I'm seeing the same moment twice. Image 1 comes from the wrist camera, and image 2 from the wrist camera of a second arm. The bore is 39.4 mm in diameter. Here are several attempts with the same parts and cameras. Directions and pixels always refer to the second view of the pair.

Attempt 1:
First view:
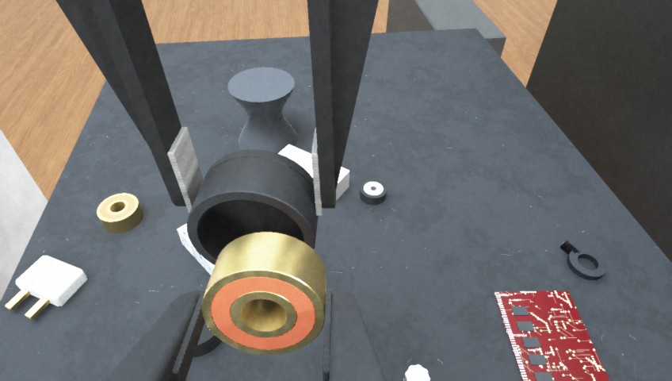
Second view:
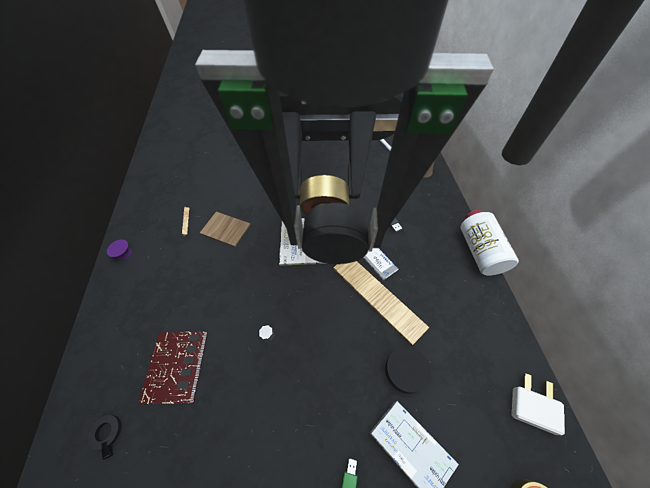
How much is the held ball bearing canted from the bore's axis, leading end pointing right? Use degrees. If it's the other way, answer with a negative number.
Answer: +3

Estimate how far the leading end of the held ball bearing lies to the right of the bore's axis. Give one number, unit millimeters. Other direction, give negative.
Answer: -9

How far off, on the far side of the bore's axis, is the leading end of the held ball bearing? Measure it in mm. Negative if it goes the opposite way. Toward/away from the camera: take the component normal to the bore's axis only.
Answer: +3

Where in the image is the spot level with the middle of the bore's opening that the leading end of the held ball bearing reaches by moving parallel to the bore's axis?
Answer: [323, 223]

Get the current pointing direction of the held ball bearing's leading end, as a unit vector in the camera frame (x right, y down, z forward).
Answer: [-0.01, 0.94, -0.34]

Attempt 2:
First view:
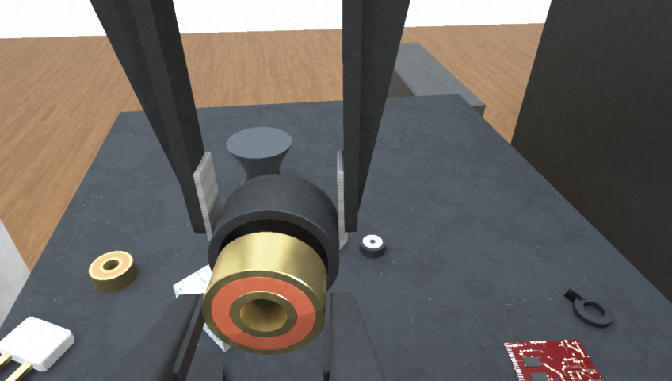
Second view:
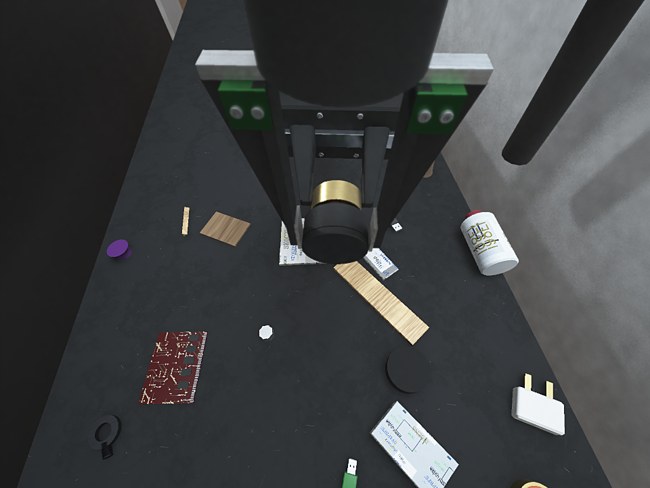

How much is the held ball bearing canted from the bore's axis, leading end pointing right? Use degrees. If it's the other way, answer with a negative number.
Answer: 0

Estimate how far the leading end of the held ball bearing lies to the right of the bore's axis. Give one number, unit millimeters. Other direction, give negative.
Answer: 0

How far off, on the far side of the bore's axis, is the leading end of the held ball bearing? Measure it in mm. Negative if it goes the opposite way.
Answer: 0

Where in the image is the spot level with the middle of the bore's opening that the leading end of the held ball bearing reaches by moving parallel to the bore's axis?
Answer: [335, 221]

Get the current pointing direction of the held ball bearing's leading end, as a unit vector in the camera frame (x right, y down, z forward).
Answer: [-0.05, 0.87, -0.49]

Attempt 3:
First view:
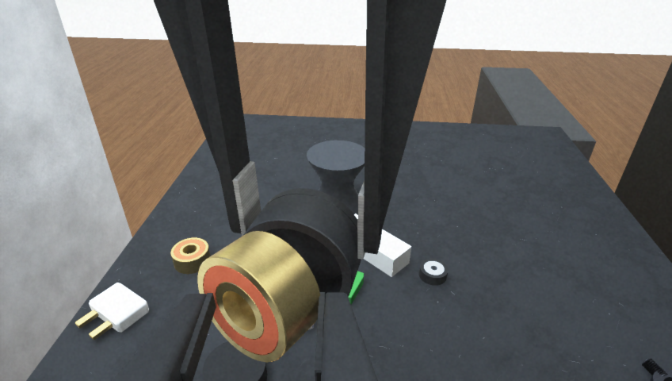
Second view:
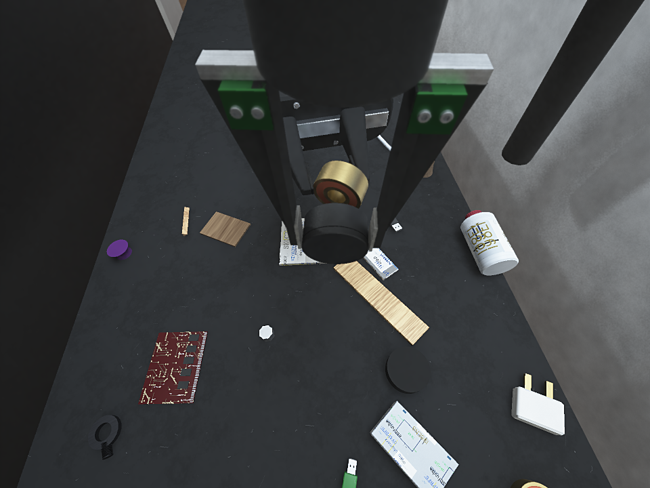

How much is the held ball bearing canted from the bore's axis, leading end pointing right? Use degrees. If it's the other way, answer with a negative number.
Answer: -19

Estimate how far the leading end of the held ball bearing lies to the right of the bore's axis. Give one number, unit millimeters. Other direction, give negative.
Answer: 0

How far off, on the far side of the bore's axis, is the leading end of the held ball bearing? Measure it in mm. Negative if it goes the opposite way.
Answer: -9

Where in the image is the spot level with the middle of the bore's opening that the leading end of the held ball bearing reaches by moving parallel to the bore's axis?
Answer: [335, 214]

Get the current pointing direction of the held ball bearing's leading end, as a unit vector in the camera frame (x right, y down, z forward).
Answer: [-0.38, 0.83, -0.40]
